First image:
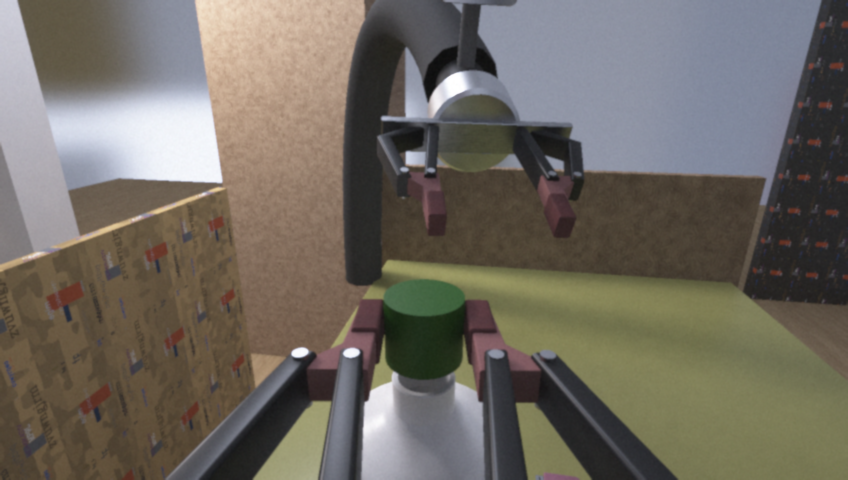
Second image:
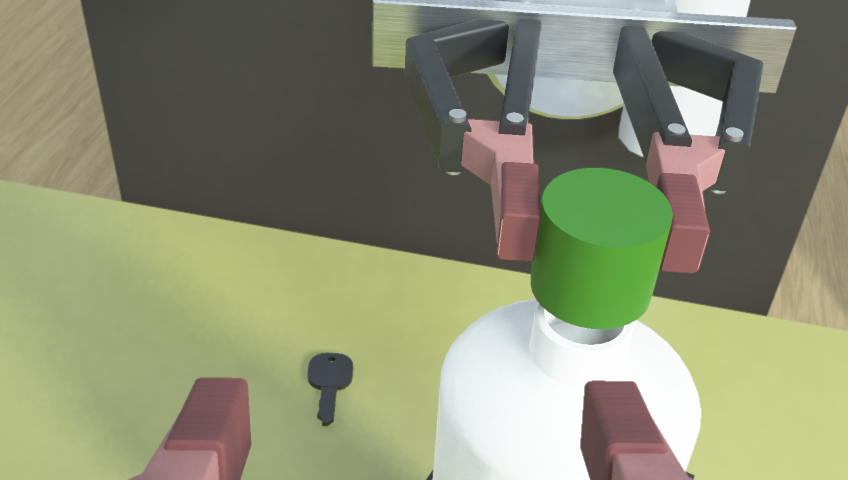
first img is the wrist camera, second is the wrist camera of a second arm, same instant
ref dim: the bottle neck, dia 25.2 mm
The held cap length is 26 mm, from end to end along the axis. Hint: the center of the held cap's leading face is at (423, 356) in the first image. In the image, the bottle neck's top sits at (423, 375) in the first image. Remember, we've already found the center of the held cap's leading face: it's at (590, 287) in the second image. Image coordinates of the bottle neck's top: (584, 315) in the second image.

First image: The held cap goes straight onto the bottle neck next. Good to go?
Yes. It's lined up and straight, so push it straight on.
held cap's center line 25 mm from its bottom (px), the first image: (424, 298)
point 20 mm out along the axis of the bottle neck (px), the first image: (424, 331)
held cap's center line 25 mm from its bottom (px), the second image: (606, 208)
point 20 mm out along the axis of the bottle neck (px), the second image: (596, 256)
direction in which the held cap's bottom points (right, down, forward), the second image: [-0.03, 0.76, 0.65]
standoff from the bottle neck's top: 0.009 m
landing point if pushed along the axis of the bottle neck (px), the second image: (584, 314)
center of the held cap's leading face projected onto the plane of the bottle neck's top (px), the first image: (423, 376)
